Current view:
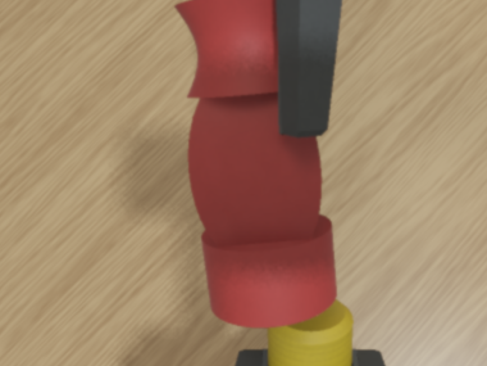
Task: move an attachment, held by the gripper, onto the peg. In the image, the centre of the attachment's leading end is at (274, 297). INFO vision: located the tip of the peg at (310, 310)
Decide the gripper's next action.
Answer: Swing the attachment's back end 5.0° right and 7.0° towards the camera, pivoting on its leading end. Shift the attachment 9 mm right and 3 mm away from the camera. Then slide it straight on.
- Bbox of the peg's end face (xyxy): [275, 292, 345, 331]
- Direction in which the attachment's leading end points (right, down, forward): [0.09, 0.97, 0.24]
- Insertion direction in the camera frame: [0.00, 0.93, 0.36]
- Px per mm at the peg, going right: 4.2
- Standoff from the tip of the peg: 5 mm
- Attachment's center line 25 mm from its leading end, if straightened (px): (272, 197)
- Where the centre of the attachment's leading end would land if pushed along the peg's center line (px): (274, 316)
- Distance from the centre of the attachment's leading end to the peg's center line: 9 mm
